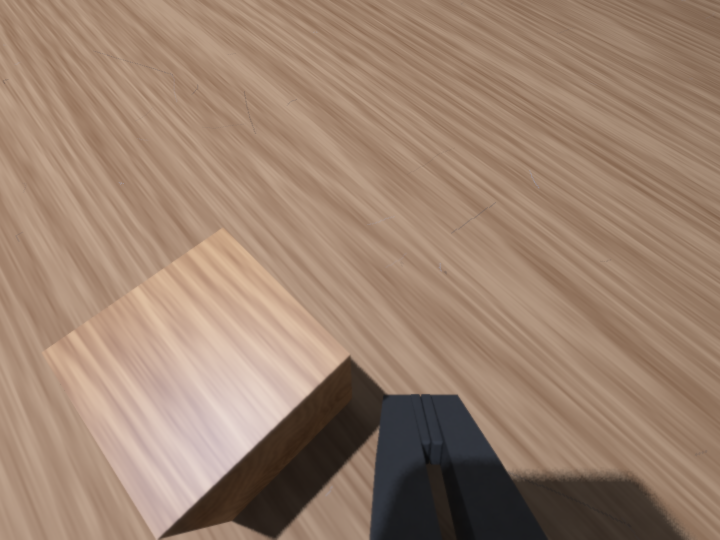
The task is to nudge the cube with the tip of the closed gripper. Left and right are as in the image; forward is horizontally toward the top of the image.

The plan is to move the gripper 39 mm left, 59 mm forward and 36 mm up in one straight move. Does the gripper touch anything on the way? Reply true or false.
true

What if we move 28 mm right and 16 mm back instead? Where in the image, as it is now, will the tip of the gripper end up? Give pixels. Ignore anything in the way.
(547, 476)

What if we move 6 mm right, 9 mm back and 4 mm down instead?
(444, 447)
